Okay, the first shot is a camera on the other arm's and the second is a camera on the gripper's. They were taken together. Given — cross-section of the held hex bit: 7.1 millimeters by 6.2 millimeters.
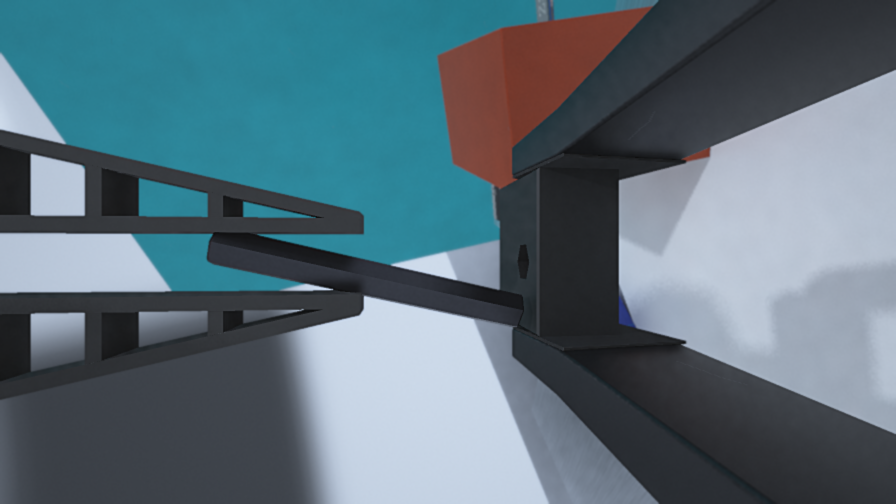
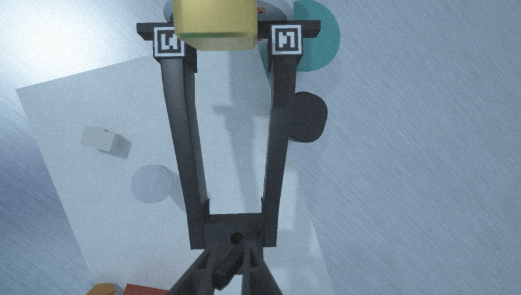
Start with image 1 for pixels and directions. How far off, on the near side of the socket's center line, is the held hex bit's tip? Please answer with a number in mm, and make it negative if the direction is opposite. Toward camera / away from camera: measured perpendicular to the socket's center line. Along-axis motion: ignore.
2.8
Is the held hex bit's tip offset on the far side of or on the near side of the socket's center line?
near side
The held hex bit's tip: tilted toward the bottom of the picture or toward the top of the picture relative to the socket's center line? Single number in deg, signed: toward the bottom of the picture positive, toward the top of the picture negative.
13
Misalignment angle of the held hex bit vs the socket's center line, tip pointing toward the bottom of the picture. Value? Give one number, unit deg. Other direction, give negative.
13
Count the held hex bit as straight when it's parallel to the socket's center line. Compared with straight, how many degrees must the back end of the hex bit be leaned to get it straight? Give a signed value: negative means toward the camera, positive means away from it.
+6°
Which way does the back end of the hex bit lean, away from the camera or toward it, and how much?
Toward the camera, 6 degrees.
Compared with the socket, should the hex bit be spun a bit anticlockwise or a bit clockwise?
clockwise
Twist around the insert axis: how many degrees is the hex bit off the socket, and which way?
10°, counterclockwise
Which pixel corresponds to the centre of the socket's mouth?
[523, 261]
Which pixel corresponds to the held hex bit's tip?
[517, 311]
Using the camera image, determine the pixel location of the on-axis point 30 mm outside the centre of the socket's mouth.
[373, 262]
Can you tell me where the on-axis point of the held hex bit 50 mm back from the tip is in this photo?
[250, 253]
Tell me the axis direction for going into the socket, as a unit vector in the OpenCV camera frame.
[0.99, 0.00, 0.14]
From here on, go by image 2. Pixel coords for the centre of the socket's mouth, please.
[237, 238]
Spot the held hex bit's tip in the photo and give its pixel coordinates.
[255, 233]
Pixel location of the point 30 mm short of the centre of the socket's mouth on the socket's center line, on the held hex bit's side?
[233, 265]
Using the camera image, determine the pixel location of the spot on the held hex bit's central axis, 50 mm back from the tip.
[223, 273]
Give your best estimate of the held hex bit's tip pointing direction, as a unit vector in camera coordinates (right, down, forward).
[0.21, -0.01, 0.98]
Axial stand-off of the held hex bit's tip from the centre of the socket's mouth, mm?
2.2 mm
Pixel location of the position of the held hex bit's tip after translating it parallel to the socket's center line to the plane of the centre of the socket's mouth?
[255, 231]
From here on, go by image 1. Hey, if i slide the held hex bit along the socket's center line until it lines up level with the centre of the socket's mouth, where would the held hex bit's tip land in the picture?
[528, 311]
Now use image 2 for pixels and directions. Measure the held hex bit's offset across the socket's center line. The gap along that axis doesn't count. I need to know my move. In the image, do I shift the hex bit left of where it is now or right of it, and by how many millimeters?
Left of it, 9.2 mm
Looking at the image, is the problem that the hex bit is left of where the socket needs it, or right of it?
It's right of it.
